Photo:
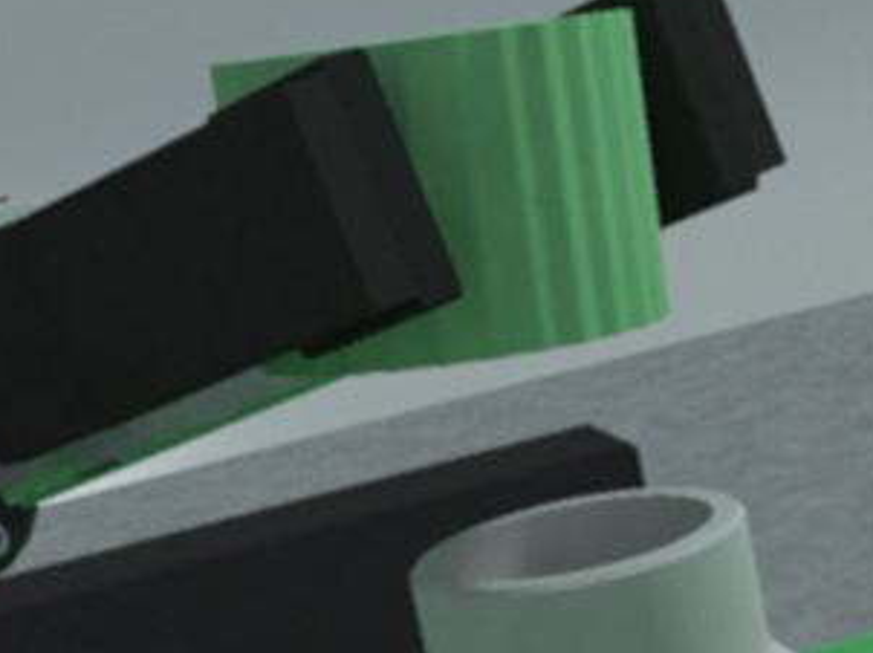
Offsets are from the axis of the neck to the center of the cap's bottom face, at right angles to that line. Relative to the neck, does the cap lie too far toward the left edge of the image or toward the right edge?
It lies too far toward the left edge.

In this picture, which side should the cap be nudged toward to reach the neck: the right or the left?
It should be nudged toward the right.

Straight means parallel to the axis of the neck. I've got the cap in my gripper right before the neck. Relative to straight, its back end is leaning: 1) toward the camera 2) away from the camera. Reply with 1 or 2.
2

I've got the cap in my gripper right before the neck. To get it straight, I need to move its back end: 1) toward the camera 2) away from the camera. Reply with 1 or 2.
1

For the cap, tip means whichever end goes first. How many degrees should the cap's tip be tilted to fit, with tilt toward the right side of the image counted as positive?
4°

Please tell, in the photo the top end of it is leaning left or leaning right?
right

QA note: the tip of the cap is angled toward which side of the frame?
Left
